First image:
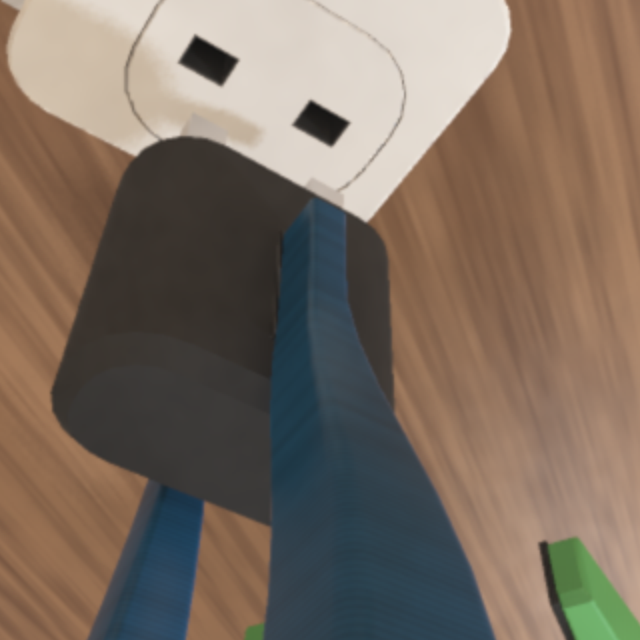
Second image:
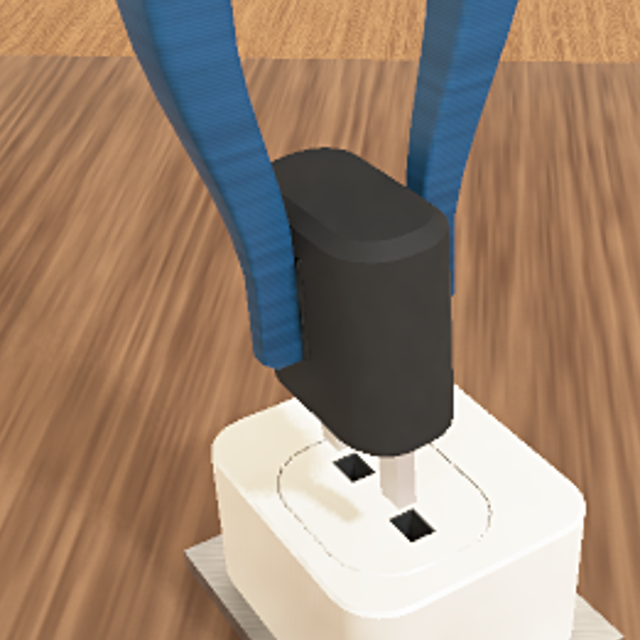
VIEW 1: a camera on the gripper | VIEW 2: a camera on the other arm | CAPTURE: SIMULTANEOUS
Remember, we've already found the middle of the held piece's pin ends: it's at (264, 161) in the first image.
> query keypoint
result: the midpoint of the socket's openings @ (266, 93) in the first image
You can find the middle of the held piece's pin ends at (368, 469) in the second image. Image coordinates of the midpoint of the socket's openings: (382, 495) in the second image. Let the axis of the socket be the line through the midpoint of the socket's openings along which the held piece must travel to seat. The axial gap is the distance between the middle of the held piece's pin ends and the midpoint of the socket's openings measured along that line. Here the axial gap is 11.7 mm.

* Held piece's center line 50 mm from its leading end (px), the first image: (235, 384)
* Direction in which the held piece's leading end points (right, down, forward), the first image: [0.01, -0.63, 0.77]
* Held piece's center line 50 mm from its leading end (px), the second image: (350, 249)
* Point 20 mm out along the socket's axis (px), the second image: (380, 419)
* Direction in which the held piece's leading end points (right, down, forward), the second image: [0.05, 0.79, 0.61]
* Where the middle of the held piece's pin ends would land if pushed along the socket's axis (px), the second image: (369, 513)
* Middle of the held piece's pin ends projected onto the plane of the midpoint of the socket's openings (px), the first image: (267, 124)
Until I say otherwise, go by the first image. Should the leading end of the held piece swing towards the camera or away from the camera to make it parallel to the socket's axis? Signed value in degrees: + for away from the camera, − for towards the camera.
0.8
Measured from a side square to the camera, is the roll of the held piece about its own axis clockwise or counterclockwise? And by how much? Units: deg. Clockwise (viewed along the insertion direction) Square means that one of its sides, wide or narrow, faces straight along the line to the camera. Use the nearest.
Clockwise, 24.4 degrees
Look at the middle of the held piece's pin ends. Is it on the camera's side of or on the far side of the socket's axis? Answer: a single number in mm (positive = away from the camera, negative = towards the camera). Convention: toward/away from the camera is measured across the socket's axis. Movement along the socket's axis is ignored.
6.0
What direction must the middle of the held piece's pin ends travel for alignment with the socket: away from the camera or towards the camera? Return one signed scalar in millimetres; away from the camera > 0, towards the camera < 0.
-6.0
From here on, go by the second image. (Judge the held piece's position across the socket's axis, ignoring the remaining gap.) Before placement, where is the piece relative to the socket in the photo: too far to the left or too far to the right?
It's too far to the left.
